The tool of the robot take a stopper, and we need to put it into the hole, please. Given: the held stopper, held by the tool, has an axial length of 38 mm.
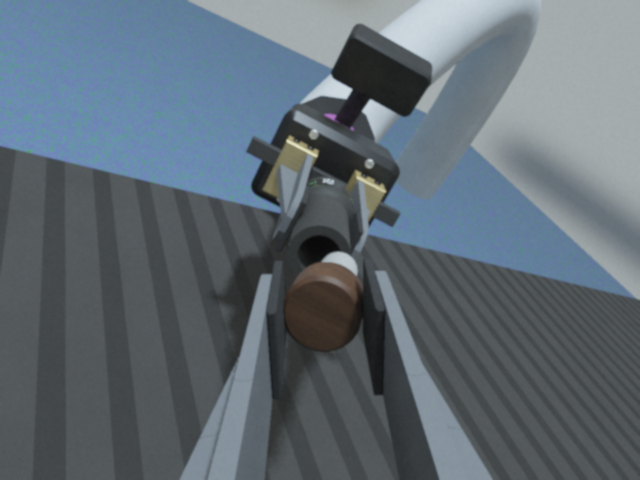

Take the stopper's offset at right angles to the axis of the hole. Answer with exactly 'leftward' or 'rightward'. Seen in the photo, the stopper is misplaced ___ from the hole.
rightward
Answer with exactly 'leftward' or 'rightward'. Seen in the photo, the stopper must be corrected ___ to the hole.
leftward
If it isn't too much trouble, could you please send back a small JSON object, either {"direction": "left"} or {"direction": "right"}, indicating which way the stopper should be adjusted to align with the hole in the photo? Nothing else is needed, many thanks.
{"direction": "left"}
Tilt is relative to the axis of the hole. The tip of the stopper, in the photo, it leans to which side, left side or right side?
right
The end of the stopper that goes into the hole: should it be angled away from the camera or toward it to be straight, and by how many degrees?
Toward the camera, 6°
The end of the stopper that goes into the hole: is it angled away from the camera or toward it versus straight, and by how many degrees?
Away from the camera, 6°
